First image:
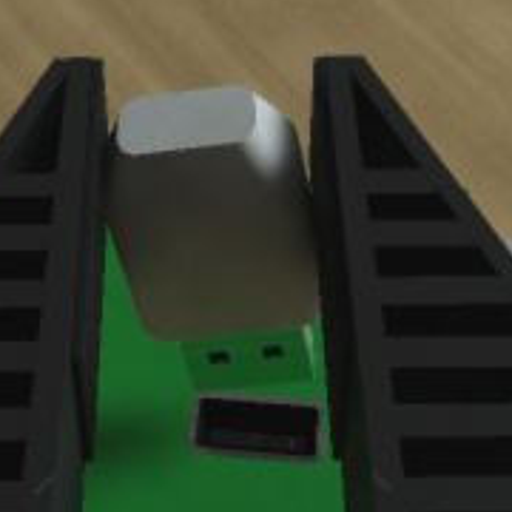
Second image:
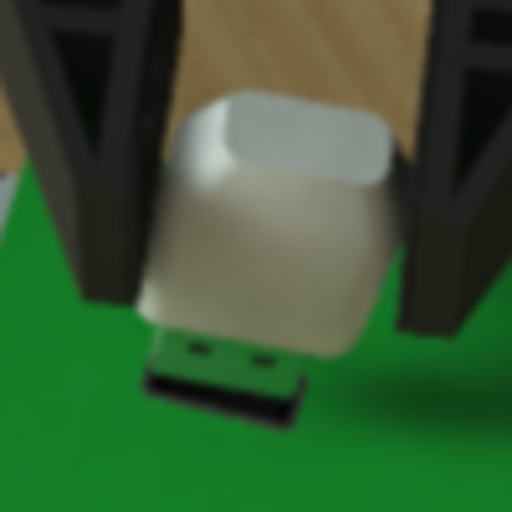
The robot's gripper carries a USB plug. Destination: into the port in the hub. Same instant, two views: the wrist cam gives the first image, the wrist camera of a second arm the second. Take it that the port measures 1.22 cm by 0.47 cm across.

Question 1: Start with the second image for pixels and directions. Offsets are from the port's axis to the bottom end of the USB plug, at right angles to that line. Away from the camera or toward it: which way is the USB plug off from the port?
toward
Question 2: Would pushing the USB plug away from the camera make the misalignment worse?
No
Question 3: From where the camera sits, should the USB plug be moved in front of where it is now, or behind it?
behind
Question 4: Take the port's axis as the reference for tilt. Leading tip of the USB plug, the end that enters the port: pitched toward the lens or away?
Away
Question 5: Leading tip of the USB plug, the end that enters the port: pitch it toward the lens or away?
Toward the lens
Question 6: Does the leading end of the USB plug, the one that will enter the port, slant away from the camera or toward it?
away
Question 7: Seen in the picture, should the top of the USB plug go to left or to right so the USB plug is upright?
left
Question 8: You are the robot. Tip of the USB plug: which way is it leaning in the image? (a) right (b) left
b
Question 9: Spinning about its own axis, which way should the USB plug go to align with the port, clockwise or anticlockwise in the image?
It should go clockwise.
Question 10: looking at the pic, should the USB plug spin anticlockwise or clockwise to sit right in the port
clockwise
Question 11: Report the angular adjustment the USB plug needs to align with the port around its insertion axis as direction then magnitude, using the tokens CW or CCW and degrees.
CW 7
